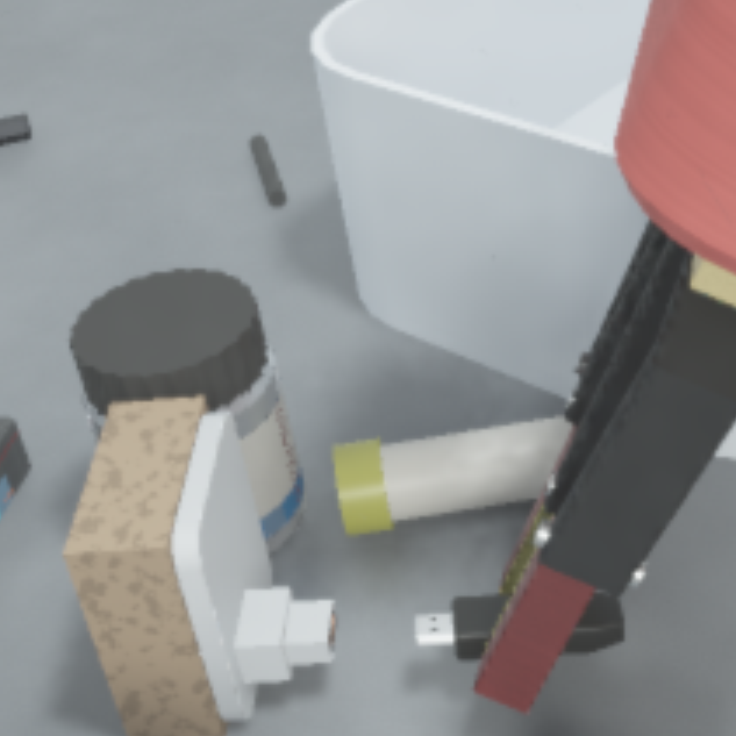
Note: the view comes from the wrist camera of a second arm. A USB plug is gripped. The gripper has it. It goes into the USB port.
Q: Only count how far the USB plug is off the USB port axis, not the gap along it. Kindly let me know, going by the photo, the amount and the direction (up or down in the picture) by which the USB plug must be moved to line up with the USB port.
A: Up, 1.1 mm

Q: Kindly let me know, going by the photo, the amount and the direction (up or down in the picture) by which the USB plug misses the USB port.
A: Down, 1.1 mm

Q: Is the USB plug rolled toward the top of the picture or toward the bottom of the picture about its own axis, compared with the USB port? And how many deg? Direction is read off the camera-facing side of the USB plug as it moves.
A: Hard to tell from this view: somewhere between 32.0 deg up and 4.0 deg down. A closer look or another angle would help.

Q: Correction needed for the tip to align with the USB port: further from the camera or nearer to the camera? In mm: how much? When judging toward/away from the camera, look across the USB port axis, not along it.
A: Hard to tell from this view: probably between 1.0 mm nearer and 14.0 mm further. A closer look or another angle would help.

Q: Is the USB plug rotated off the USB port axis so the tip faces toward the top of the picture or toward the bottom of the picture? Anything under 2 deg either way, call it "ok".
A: ok

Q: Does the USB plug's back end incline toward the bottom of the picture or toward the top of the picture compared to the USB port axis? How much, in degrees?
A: Down, 0.1 deg

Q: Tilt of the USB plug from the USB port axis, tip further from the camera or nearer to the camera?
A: Nearer

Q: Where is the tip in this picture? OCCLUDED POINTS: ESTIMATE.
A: (415, 631)

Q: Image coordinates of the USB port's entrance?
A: (332, 630)

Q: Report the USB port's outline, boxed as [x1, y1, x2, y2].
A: [329, 612, 335, 649]

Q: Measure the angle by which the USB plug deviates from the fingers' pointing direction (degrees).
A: 67.1 deg

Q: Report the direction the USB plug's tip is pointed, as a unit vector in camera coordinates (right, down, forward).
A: [-1.00, 0.06, -0.02]

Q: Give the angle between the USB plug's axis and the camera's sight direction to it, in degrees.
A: 89.7 deg

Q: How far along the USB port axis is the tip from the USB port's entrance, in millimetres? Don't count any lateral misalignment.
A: 15.9 mm

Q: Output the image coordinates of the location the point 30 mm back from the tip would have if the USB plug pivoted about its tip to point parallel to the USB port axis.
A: (580, 620)
